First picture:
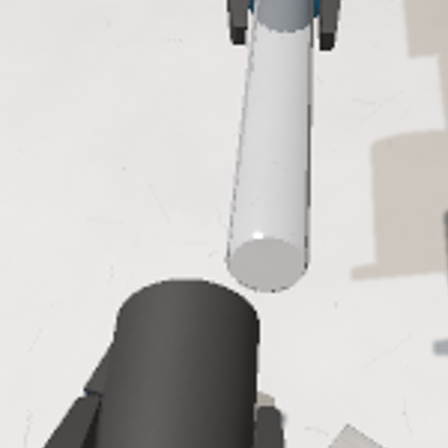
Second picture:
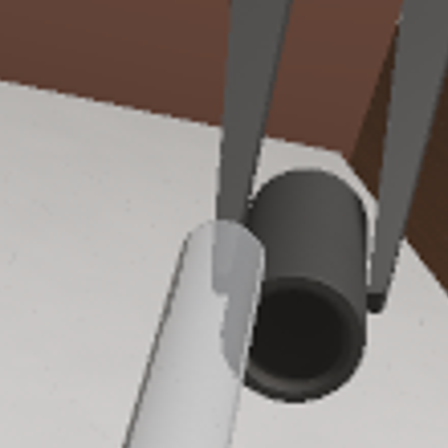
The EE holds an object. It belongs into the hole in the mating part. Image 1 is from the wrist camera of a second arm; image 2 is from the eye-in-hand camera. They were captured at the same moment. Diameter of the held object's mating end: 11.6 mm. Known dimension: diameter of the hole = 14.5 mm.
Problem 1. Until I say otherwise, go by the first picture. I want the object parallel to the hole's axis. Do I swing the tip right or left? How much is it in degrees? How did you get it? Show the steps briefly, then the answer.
Tip at (267, 265)
50 mm back along its center line: (280, 67)
If it were straight, that would be at (277, 45)
The difference has a component of 4.6 px right
At about 5.65 px/mm, that's 4.6 / 5.65 = 0.8 mm
Its back end leans asin(0.8 / 50) = 1° that way, so its tip points left
So: right, 1°
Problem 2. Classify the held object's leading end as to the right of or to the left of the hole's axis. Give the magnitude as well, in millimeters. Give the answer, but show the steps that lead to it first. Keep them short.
Tip at (267, 265), hole at (188, 323)
Gap along the axis ≈ 0.7 mm
Pushed straight in, it lands at (267, 269)
Its miss has a component of 73.3 px right
Scale that way ≈ 7.1 px/mm
Offset = 73.3 / 7.1 = 10.3 mm
So: right, 10.3 mm
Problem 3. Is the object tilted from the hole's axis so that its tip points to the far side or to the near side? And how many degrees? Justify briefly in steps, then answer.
Tip at (267, 265)
50 mm back along its center line: (280, 67)
If it were straight, that would be at (277, 45)
The difference has a component of 21.4 px to the far side
At about 4.4 px/mm, that's 21.4 / 4.4 = 4.9 mm
Its back end leans asin(4.9 / 50) = 6° that way, so its tip points to the near side
So: near side, 6°
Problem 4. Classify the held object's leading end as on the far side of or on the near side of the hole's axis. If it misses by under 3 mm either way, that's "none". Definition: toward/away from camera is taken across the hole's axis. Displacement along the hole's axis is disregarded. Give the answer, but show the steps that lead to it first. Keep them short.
The first picture: tip at (267, 265), hole at (188, 323)
The second picture: tip at (223, 254), hole at (293, 340)
Let g be the gap along the axis, d the offset away from the first picture's camera, and s the offset to the right in the first picture
s ≈ 10.3 mm
In the first picture it looks 8.5 mm out along the axis: 0.79 g - 0.61 d + 0.02 s = 8.5
In the second picture it looks -10.5 mm out along the axis: 0.47 g + 0.88 d + 0.04 s = -10.5
Solving: g = 0.7 mm, d = -12.7 mm
So: near side
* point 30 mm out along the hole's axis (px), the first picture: (206, 176)
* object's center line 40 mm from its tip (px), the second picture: (180, 432)
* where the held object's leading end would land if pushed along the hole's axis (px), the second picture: (224, 252)
